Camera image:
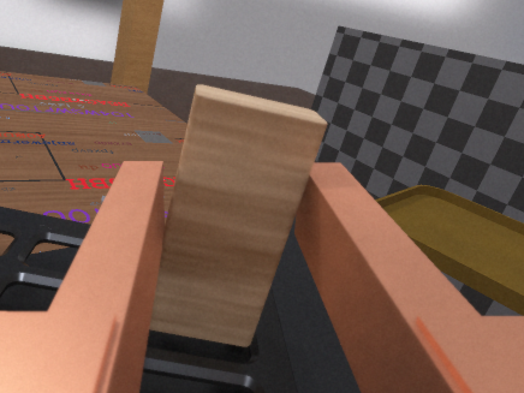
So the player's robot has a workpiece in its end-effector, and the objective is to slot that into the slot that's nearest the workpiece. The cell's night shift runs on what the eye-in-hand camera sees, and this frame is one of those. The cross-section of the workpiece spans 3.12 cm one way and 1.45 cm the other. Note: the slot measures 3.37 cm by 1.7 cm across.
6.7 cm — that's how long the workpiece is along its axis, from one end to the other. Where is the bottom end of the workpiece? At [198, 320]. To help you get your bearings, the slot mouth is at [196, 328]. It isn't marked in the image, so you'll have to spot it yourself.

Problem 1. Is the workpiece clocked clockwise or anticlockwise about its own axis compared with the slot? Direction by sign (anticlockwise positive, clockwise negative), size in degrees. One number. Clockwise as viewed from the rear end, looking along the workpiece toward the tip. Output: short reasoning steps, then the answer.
Across its tip, its midline runs from [146, 311] to [249, 329]
Matched to the slot, that would run from [146, 311] to [249, 329]
So it's rolled about 0°
=> 0
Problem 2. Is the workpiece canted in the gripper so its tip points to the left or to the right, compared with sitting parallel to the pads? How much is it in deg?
12 degrees left
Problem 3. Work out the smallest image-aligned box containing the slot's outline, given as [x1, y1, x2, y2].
[136, 299, 253, 360]
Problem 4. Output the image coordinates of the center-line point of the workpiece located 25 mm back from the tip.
[218, 249]
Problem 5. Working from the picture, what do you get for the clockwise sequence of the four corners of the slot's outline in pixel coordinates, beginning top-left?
[143, 299], [247, 318], [253, 360], [136, 339]
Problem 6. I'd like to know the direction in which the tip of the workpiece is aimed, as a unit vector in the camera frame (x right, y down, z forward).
[-0.22, 0.91, 0.36]
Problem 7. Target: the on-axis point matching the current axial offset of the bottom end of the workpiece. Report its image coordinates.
[198, 321]
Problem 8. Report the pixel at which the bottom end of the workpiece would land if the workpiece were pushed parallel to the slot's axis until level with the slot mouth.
[196, 327]
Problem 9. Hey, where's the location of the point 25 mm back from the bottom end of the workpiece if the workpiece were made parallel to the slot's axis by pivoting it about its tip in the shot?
[218, 249]
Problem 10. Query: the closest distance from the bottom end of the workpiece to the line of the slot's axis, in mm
0.2
